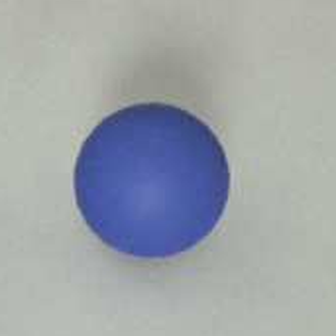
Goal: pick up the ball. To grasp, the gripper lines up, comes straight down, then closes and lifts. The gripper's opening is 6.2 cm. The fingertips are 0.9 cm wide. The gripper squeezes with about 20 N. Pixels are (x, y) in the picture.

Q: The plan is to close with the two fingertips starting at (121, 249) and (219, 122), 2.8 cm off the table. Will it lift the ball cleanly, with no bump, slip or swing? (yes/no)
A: yes
